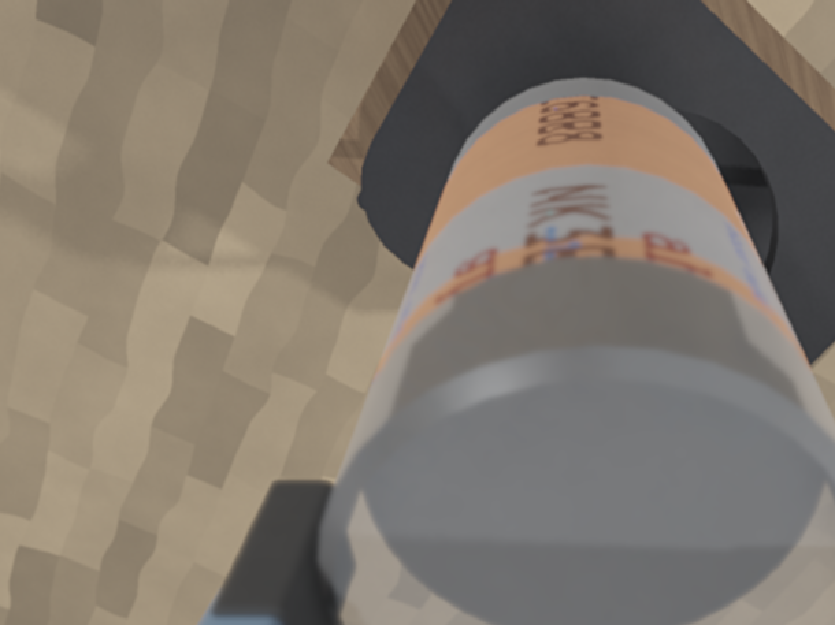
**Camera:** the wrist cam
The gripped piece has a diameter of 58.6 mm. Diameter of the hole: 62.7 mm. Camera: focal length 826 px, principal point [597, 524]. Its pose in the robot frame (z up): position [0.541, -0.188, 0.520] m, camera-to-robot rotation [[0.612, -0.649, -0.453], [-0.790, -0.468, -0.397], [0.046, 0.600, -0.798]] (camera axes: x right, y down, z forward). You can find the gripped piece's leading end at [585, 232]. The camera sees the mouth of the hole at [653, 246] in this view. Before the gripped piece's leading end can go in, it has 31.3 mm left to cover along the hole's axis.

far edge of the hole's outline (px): [674, 357]
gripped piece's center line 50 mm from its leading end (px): [589, 342]
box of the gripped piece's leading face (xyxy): [454, 88, 714, 350]
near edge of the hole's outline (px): [627, 112]
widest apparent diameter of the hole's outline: 258 px
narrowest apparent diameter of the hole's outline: 244 px
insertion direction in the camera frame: [-0.05, -0.60, 0.80]
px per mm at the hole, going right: 4.0
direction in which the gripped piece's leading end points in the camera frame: [-0.03, -0.63, 0.77]
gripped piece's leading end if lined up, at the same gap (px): [667, 293]
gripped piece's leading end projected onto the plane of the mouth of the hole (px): [580, 190]

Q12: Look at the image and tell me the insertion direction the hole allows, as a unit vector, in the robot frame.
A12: [0.00, 0.00, -1.00]

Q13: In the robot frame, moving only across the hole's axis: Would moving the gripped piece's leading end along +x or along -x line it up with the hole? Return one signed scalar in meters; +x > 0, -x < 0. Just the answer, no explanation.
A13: 0.000

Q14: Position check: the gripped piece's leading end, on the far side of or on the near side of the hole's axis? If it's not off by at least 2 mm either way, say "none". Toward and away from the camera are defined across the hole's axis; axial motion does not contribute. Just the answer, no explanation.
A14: near side

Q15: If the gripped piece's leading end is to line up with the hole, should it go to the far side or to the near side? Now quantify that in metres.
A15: far side, 0.017 m

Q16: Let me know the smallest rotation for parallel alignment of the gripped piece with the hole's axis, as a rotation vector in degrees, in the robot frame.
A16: [0, 3, 0]

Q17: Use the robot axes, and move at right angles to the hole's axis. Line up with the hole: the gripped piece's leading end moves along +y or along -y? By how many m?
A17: -y, 0.022 m

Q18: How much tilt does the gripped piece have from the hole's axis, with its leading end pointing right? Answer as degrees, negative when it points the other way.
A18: 2

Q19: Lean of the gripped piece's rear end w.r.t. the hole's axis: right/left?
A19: left

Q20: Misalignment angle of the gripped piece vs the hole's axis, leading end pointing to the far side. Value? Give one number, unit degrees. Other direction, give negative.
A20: -2
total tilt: 3°
